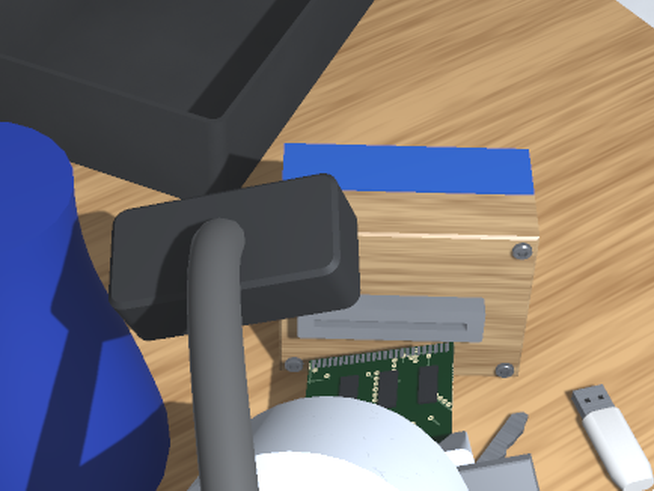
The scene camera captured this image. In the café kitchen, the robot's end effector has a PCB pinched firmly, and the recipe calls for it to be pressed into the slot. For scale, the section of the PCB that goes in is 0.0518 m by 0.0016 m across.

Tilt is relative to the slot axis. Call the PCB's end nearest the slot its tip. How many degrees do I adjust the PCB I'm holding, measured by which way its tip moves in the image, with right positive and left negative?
-4°

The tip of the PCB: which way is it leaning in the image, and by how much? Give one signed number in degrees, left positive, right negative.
-4°

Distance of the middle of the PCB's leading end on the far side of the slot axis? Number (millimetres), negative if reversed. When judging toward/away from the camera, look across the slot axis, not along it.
-2.8

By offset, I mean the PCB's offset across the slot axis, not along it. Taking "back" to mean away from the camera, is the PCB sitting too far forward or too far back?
too far forward

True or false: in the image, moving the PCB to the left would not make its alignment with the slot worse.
False

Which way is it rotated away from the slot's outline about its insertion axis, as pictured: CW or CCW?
CCW

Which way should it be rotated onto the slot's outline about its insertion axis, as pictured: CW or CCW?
CW
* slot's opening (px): (390, 325)
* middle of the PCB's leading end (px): (380, 352)
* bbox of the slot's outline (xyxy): [314, 319, 467, 330]
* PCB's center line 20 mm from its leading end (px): (377, 399)
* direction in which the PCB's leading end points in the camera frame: [0.09, -0.70, 0.71]
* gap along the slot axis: 14.8 mm
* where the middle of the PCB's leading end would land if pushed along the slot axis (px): (380, 320)
